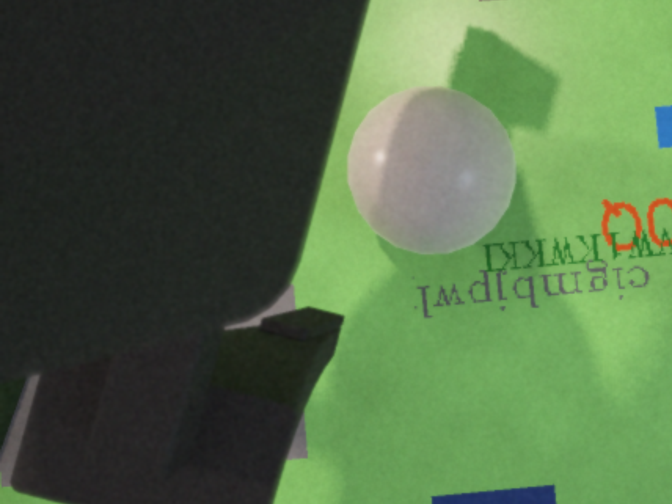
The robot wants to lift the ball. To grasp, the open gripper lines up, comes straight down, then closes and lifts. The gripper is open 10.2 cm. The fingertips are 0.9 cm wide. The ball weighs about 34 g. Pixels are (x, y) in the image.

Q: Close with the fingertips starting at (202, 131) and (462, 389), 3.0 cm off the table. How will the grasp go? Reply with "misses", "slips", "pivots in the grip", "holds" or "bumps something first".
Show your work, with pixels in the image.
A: Way in: clear.
Between the pads: nothing. They close 1.0 cm to the side of it.
Answer: misses
